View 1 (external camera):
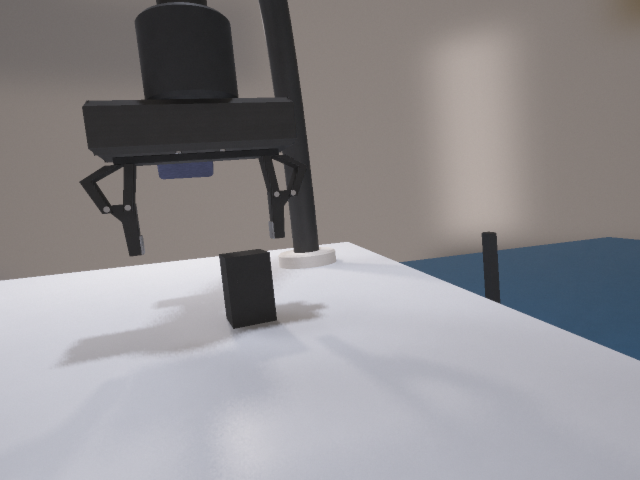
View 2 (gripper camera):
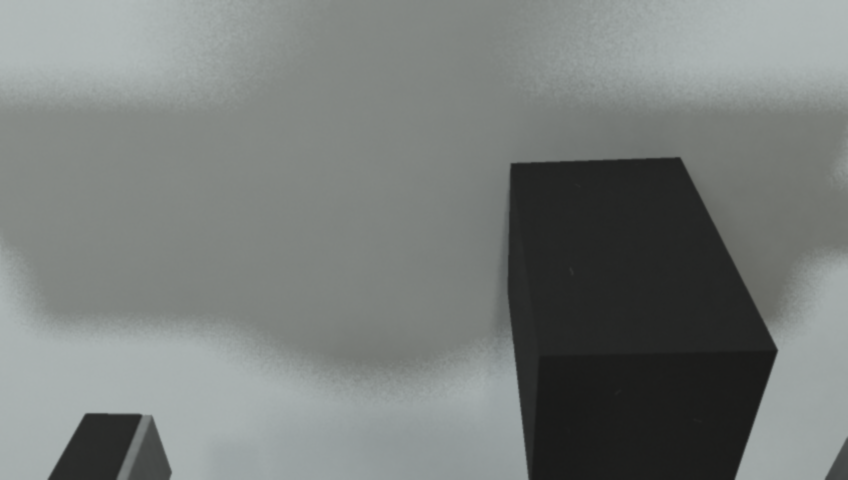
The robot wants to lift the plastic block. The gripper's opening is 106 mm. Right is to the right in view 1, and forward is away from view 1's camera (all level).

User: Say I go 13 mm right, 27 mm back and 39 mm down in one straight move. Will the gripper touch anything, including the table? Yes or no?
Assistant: No
